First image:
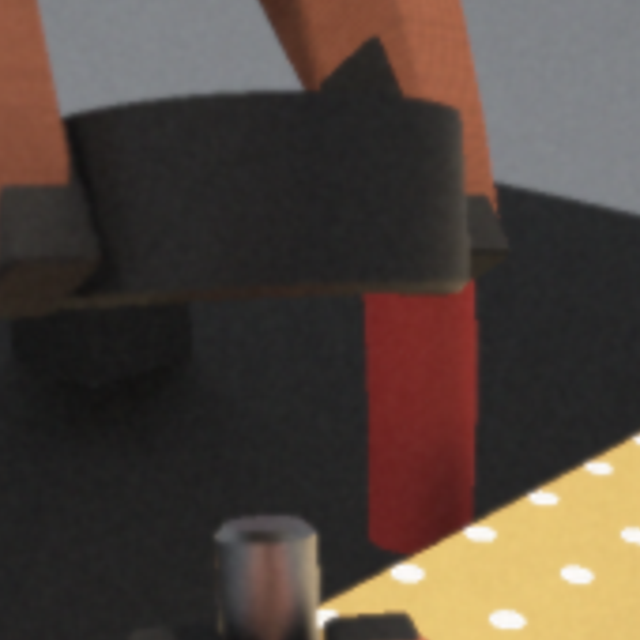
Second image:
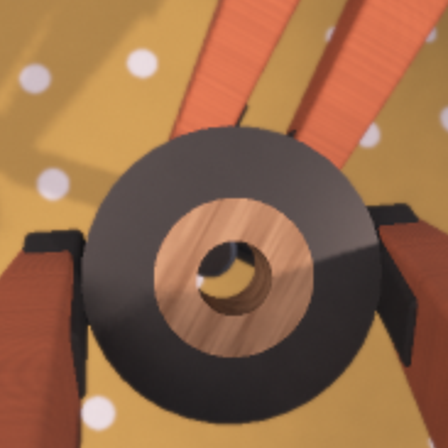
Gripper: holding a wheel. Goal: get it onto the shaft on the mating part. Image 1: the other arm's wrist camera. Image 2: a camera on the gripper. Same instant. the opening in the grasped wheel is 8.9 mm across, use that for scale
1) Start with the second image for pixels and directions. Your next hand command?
It's lined up and straight, so slide it straight on.
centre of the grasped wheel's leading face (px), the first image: (254, 298)
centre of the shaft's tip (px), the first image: (264, 523)
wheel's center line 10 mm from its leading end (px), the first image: (248, 178)
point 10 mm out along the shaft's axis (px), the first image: (259, 405)
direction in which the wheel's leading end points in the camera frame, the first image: [0.05, 0.98, 0.21]
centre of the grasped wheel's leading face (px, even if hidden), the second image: (222, 264)
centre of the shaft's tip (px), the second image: (210, 251)
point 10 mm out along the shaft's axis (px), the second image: (216, 258)
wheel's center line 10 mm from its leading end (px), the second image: (230, 274)
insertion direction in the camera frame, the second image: [-0.07, 0.00, 1.00]
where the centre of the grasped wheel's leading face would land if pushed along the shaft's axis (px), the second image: (210, 251)
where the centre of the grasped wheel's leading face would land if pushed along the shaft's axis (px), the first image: (264, 523)
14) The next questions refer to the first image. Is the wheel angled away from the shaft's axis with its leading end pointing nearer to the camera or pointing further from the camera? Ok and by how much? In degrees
0°
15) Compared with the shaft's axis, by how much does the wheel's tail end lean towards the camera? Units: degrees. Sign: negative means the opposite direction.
0
